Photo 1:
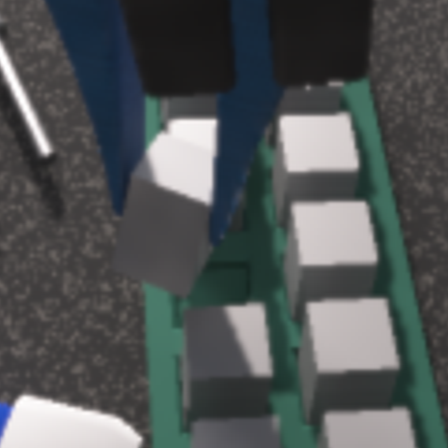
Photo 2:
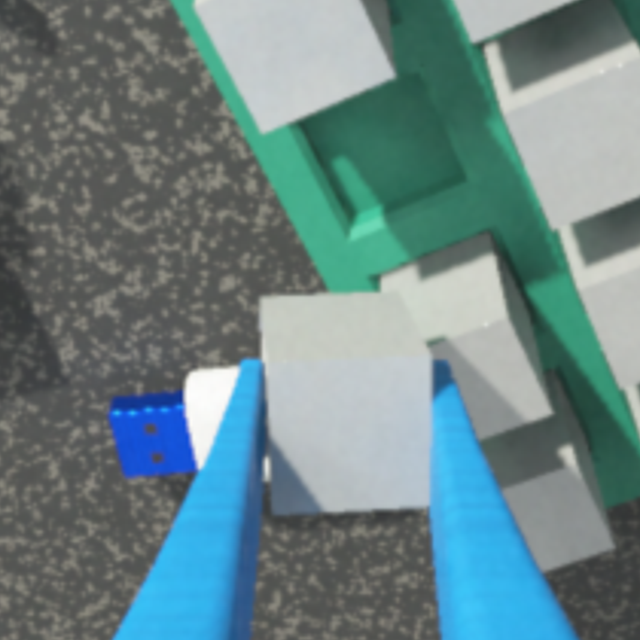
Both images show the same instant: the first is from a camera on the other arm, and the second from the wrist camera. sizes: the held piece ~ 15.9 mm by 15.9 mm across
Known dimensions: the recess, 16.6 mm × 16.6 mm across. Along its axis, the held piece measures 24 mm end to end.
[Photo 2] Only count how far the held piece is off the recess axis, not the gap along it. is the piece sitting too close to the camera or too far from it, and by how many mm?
too far from the camera, 13.4 mm

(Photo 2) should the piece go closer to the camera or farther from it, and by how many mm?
closer to the camera, 13.4 mm

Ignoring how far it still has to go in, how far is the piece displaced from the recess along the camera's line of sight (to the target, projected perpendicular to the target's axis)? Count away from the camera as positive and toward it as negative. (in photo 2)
+13.4 mm

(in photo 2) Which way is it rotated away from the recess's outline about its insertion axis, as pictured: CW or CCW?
CW

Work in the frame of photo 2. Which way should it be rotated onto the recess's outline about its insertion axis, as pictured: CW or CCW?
CCW

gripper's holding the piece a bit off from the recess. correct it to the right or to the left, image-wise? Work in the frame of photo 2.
to the right

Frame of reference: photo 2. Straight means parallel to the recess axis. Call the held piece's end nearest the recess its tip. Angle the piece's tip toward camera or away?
toward

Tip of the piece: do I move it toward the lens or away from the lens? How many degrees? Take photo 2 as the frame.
Toward the lens, 16°

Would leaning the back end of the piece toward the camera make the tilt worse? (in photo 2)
Yes

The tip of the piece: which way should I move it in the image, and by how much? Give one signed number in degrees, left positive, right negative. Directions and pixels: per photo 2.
-5°

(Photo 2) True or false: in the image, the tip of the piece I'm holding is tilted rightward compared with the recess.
False
